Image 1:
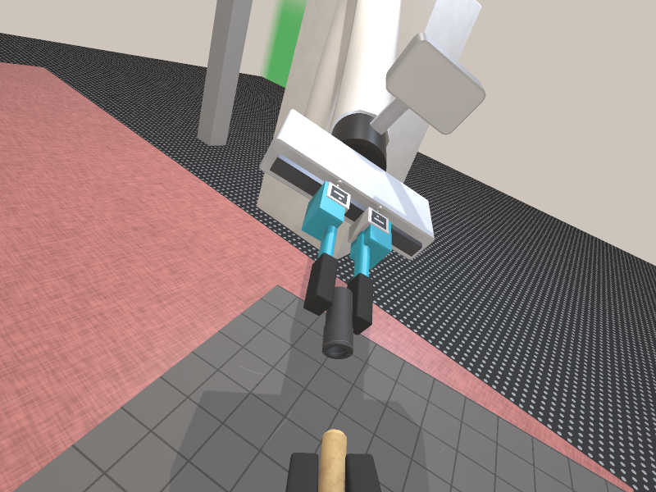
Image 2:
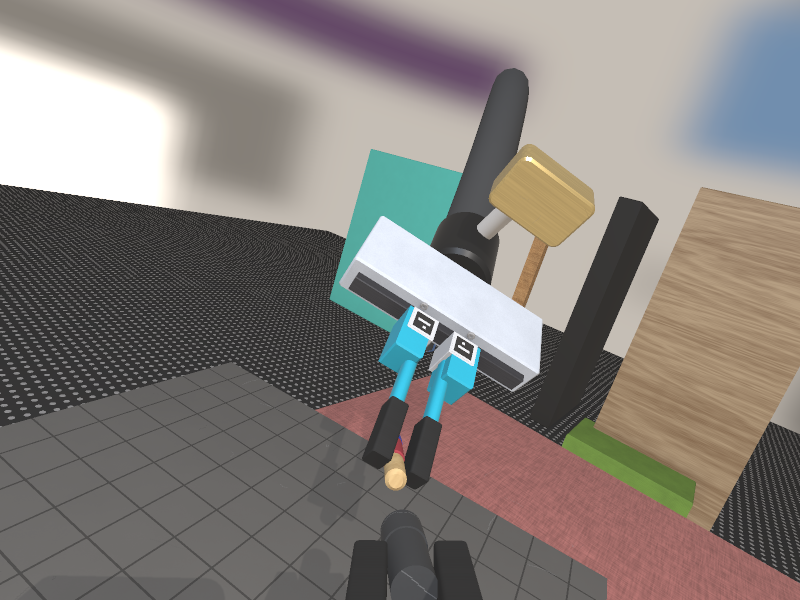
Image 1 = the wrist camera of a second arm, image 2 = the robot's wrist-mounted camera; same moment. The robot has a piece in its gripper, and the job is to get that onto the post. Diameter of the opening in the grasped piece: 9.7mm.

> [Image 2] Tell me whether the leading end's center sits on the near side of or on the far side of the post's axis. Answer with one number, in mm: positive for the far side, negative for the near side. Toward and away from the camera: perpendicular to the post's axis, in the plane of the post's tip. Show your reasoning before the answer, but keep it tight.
Image 2: leading end at (401, 530), post at (395, 481)
Image 1: leading end at (337, 352), post at (335, 432)
Let g be the gap along the axis, d the offset away from image 2's camera, and s the offset to the right in image 2
s ≈ 0.0 mm
In image 2 it looks 15.9 mm out along the axis: 0.38 g + 0.93 d = 15.9
In image 1 it looks 33.4 mm out along the axis: 0.94 g - 0.27 d + 0.22 s = 33.4
Solving: g = 36.2 mm, d = 2.3 mm
So: 2.3
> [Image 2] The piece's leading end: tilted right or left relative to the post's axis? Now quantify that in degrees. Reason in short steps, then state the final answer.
Leading end at (401, 530)
30 mm back along its center line: (413, 582)
If it were straight, that would be at (407, 585)
The difference has a component of 6.1 px right
At about 3.57 px/mm, that's 6.1 / 3.57 = 1.7 mm
Its tail end leans asin(1.7 / 30) = 3° that way, so its leading end points left
So: Left, 3°
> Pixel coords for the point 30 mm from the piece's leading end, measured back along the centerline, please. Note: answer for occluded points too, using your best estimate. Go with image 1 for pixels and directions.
(339, 299)
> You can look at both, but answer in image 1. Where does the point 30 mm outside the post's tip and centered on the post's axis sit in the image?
(339, 362)
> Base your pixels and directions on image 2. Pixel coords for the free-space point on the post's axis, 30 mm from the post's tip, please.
(399, 514)
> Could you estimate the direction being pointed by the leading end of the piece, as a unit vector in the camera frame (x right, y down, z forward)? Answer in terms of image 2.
[-0.11, 0.02, 0.99]
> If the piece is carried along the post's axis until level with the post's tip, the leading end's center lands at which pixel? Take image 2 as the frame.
(396, 486)
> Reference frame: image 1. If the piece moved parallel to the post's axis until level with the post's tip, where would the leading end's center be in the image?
(331, 433)
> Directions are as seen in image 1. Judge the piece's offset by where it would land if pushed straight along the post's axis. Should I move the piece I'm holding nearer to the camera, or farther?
I should move it nearer.
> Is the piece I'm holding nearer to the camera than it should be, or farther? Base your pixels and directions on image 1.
It's farther than it should be.
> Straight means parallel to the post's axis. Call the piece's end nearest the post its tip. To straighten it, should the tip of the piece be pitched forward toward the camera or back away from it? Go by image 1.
The tip should be pitched forward toward the camera.
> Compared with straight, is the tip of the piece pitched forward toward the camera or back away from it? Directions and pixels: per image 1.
The tip is pitched back away from the camera.
